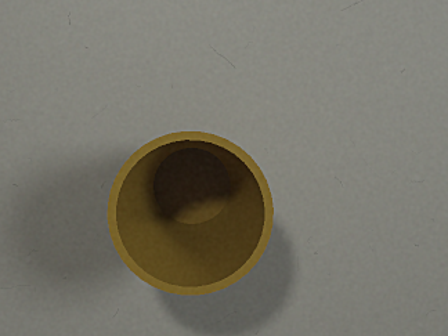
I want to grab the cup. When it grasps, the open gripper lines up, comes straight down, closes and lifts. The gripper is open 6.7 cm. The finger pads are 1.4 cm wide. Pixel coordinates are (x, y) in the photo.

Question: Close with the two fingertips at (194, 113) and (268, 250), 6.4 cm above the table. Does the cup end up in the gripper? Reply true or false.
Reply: true
